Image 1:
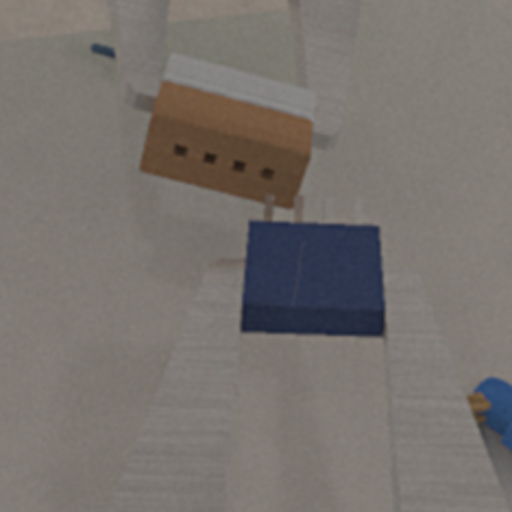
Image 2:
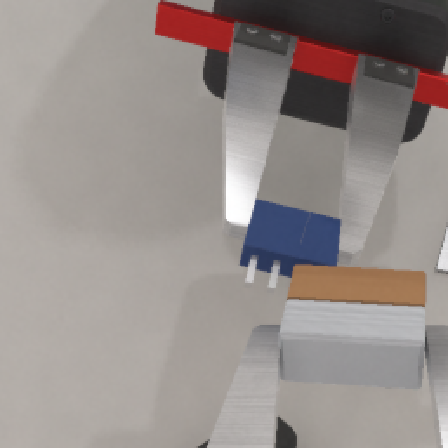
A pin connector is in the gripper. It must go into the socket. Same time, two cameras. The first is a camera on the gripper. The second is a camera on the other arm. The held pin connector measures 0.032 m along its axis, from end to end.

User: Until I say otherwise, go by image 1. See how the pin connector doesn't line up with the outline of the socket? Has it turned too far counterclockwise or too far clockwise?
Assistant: counterclockwise
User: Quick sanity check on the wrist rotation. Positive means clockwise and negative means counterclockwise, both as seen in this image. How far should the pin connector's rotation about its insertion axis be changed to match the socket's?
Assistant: 14°
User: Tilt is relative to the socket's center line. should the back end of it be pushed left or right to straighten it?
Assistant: left
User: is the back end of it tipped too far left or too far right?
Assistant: right
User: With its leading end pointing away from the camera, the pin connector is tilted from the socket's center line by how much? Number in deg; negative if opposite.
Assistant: -2
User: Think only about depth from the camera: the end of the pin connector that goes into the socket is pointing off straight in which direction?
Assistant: Toward the camera
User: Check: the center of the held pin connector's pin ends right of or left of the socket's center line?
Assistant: right
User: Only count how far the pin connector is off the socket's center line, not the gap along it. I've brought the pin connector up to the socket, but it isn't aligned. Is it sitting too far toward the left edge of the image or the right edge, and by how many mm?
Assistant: The right edge, 16 mm
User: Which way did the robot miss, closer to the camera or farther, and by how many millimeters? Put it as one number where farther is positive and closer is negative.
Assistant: +5 mm
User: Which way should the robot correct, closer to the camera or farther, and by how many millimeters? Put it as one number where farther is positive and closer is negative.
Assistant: -5 mm
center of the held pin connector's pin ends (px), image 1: (313, 199)
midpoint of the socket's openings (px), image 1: (224, 163)
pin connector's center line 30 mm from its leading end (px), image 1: (312, 312)
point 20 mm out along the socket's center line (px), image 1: (211, 229)
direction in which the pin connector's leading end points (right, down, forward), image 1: [0.00, -0.60, 0.80]
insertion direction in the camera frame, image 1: [0.03, -0.58, 0.82]
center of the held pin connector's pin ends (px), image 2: (282, 293)
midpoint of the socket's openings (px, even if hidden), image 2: (359, 290)
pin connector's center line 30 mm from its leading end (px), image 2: (295, 223)
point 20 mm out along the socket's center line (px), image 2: (365, 239)
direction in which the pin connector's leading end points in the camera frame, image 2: [-0.06, 0.59, -0.81]
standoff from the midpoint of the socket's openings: 0 mm
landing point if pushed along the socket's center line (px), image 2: (282, 294)
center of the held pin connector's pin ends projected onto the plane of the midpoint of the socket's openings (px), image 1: (313, 197)
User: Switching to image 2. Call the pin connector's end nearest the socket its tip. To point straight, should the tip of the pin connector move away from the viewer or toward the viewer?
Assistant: away
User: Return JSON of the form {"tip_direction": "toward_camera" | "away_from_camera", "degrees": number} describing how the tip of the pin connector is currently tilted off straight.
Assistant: {"tip_direction": "toward_camera", "degrees": 2}
